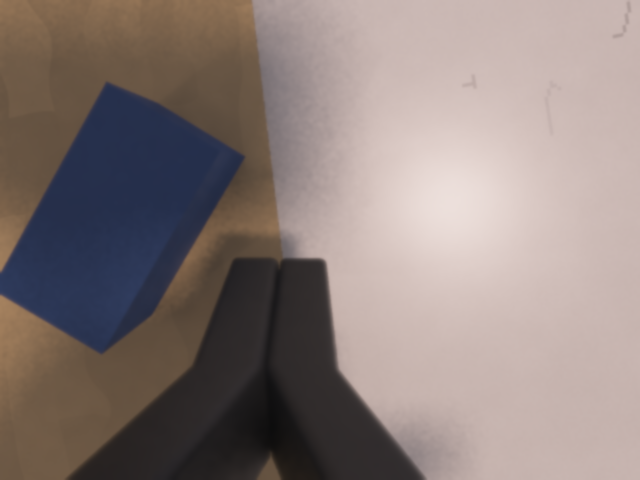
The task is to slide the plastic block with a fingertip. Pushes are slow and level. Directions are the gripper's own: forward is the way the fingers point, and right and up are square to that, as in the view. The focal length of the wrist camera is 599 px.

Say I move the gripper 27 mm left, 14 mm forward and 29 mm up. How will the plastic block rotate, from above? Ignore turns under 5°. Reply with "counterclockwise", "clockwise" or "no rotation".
counterclockwise

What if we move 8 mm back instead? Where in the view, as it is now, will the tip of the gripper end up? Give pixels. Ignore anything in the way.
(278, 334)
